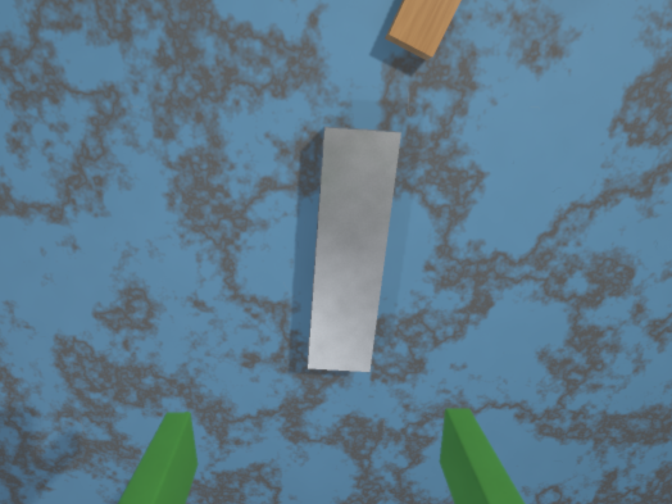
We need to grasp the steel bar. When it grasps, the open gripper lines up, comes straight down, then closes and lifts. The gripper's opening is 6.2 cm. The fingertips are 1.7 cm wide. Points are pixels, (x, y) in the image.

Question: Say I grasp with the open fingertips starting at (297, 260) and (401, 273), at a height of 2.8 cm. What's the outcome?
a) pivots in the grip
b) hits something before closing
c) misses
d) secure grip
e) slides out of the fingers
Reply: c
